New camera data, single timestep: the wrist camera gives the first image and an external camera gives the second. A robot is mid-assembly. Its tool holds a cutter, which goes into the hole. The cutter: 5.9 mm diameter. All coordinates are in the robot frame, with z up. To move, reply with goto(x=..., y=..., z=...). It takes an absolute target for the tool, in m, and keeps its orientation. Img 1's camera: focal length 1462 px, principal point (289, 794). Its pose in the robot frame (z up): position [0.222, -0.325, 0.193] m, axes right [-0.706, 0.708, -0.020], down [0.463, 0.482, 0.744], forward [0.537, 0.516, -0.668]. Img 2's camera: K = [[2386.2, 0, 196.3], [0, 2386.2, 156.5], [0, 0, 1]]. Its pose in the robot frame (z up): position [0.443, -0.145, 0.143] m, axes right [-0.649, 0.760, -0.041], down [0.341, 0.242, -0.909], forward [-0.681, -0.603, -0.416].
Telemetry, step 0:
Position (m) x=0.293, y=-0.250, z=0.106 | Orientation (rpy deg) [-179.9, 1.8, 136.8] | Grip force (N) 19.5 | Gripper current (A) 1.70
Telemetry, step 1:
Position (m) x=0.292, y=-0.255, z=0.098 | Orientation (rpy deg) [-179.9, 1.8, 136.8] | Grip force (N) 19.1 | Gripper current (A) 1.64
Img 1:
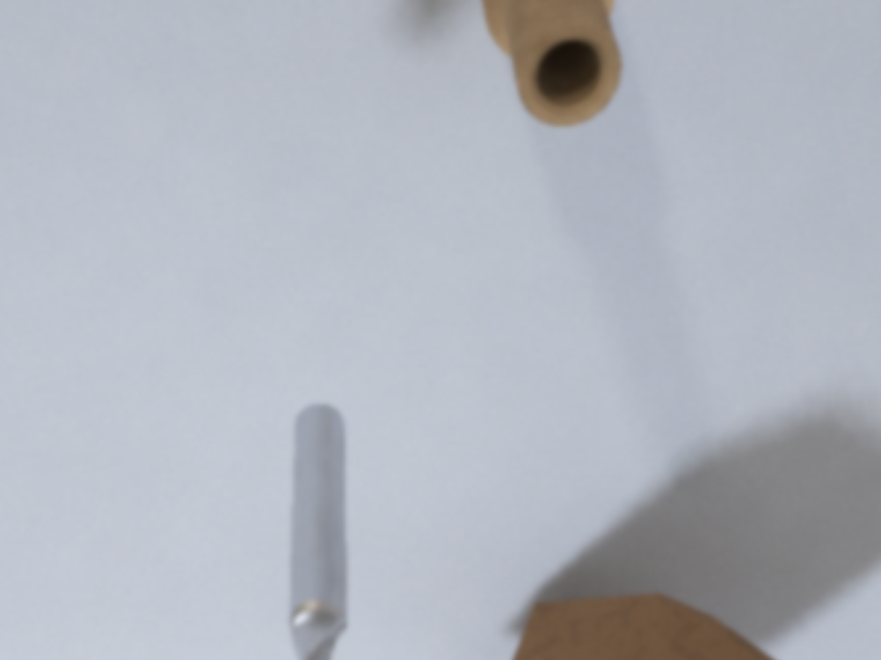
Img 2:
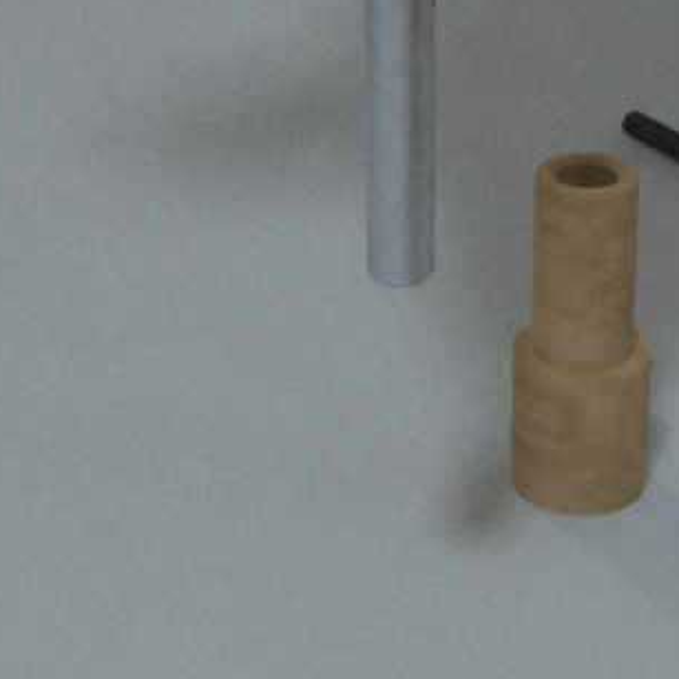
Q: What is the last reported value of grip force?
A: 19.1 N
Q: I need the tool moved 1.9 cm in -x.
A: goto(x=0.273, y=-0.255, z=0.098)
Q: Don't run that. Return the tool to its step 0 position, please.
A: goto(x=0.293, y=-0.250, z=0.106)
